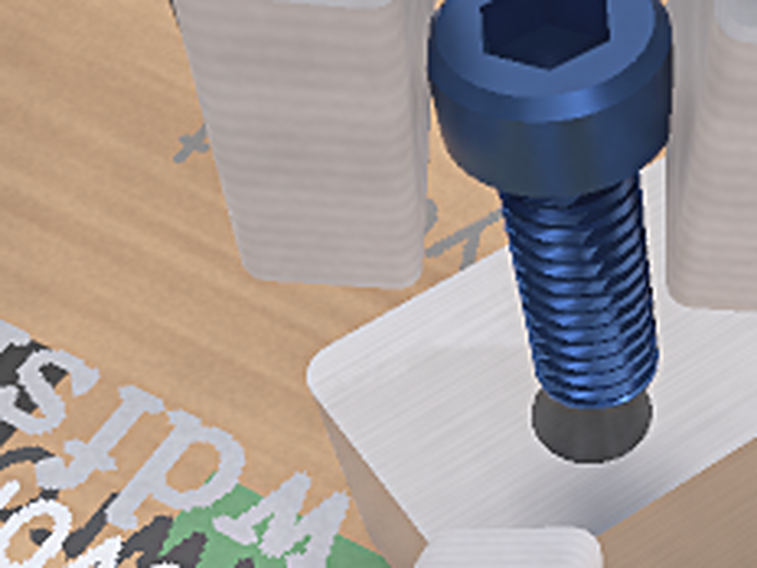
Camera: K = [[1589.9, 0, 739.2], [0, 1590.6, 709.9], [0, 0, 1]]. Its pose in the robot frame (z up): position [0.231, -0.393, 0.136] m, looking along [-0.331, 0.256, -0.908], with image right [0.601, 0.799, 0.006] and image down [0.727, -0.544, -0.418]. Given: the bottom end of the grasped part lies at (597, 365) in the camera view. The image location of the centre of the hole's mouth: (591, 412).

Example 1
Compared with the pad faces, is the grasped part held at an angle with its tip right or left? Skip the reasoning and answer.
right

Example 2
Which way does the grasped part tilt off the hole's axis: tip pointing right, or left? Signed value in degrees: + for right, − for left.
1

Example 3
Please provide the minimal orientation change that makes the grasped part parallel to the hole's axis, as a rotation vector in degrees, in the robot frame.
[2, 6, 0]

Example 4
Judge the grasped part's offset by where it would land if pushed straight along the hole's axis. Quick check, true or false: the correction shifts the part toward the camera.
False

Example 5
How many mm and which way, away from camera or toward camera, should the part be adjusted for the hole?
2.8 mm away from the camera.

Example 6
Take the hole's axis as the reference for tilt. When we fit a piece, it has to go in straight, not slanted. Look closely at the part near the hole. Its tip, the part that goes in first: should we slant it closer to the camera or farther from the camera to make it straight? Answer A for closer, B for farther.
B

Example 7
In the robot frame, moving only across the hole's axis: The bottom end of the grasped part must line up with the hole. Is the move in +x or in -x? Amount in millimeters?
2.9 mm -x

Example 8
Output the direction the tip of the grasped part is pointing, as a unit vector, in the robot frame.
[0.10, -0.03, -0.99]

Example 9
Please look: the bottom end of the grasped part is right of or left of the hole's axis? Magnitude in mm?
0.9 mm right

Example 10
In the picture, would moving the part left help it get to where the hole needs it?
Yes

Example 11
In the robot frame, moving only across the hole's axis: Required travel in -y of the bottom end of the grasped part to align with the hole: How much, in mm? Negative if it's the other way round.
-0.5
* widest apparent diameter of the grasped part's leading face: 123 px
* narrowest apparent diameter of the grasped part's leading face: 92 px
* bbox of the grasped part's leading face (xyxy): [536, 319, 658, 412]
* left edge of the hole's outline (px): (531, 419)
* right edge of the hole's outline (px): (652, 405)
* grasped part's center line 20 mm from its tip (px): (565, 159)
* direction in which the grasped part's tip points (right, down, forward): [0.03, 0.50, 0.86]
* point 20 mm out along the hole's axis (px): (570, 251)
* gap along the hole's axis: 10.1 mm
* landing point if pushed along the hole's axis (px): (606, 439)
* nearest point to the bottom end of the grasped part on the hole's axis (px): (581, 337)
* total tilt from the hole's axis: 6°
